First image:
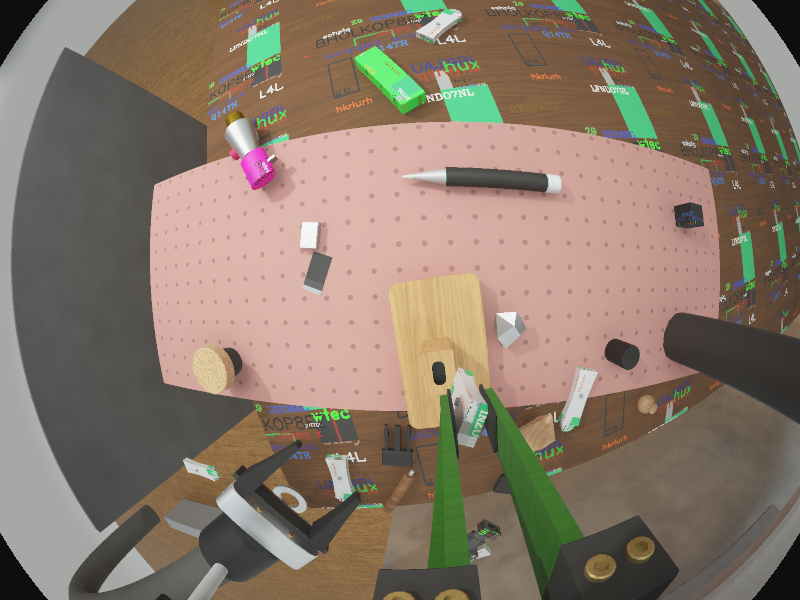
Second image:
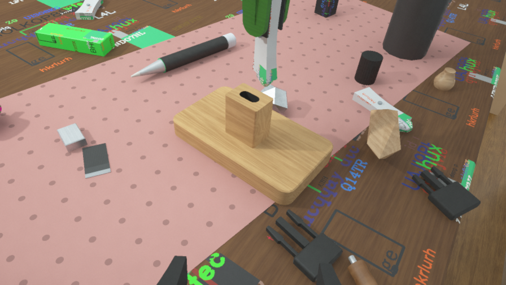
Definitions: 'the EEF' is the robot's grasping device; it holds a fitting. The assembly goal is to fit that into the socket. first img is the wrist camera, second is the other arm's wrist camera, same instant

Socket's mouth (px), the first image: (439, 373)
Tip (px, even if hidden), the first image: (458, 381)
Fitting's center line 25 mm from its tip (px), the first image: (462, 394)
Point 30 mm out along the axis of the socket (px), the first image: (440, 391)
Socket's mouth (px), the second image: (249, 96)
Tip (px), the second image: (264, 84)
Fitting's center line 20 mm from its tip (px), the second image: (265, 59)
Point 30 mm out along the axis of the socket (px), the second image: (251, 60)
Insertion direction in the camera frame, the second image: [-0.06, 0.72, 0.70]
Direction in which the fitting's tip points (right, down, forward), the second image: [0.00, 0.75, 0.66]
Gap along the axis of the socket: 7 mm
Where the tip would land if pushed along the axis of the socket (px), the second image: (263, 92)
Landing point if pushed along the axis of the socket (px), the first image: (457, 377)
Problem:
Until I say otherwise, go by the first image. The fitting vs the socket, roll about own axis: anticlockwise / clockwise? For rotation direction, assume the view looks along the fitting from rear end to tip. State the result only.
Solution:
Clockwise
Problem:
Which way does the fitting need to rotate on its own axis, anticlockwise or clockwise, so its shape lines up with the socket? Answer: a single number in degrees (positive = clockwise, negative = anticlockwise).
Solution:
-24
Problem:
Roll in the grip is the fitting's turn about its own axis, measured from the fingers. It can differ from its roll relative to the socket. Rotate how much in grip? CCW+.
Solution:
+24°
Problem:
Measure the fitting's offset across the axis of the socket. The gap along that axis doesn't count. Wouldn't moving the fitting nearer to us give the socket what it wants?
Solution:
Yes
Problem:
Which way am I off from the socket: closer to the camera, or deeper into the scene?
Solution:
Deeper into the scene.
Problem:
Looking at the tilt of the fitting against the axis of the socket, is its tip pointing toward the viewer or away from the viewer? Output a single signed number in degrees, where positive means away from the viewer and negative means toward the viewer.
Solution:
4
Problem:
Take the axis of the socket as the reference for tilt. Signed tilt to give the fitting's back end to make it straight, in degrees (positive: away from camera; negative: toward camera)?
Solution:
+4°
